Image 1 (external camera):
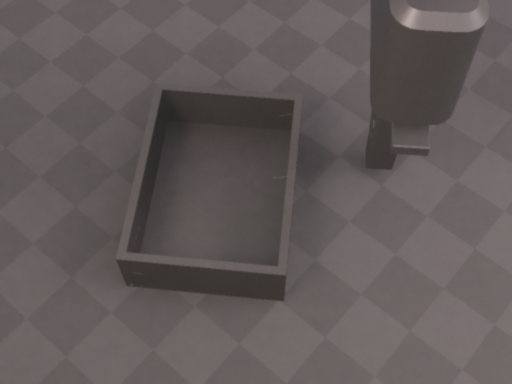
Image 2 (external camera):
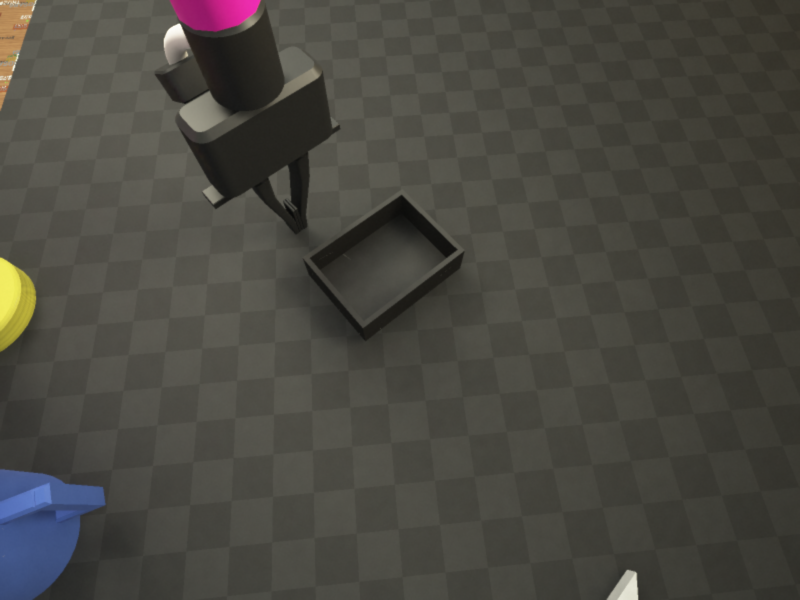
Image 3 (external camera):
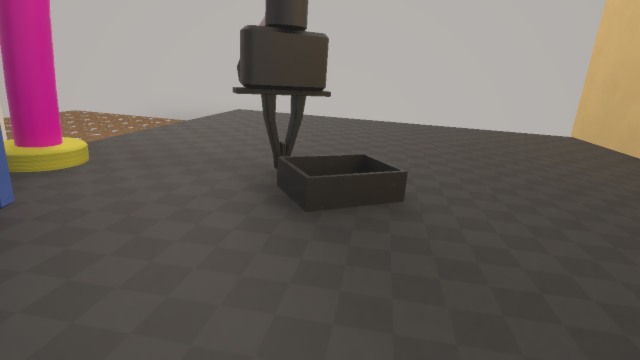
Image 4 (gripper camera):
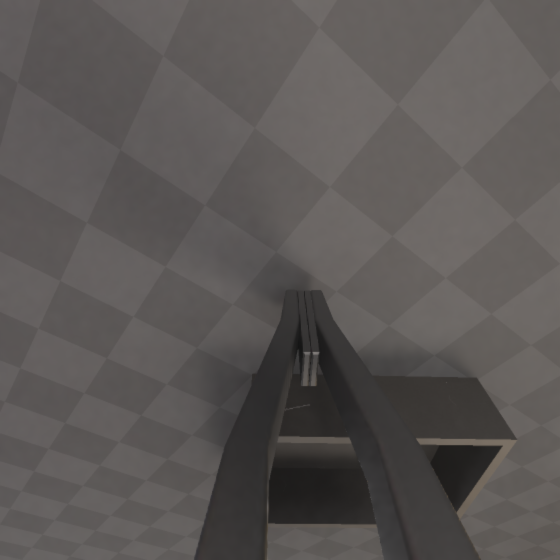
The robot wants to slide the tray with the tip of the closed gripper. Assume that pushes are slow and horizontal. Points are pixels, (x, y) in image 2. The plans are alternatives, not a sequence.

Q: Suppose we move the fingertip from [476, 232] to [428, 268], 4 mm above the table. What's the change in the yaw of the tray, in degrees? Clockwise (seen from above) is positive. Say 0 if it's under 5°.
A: 12

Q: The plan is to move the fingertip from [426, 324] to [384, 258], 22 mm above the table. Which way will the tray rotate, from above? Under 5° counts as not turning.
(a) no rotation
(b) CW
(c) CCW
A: a

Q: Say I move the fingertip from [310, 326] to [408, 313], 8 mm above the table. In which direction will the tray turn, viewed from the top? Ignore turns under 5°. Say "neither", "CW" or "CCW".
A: CCW

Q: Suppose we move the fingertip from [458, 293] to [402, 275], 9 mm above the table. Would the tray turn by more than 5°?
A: No

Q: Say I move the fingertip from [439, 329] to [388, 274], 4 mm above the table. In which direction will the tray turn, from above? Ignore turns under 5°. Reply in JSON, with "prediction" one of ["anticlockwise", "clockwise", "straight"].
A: {"prediction": "straight"}

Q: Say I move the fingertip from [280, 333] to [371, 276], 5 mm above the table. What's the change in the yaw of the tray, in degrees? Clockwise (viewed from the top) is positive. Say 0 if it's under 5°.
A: 0

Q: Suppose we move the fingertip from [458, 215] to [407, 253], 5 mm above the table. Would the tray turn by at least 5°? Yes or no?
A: No

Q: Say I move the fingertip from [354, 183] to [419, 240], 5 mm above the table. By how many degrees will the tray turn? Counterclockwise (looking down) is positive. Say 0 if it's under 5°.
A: -31

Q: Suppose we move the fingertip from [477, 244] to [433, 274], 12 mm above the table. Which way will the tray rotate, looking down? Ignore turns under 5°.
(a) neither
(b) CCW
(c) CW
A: c

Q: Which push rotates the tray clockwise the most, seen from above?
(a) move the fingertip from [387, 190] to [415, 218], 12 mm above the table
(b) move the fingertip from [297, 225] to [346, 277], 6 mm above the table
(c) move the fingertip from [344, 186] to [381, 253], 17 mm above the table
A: (a)

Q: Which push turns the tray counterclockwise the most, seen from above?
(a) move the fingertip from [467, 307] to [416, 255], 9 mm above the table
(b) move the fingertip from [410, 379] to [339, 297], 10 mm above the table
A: (a)

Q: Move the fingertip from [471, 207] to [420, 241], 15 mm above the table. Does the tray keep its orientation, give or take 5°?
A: Yes.
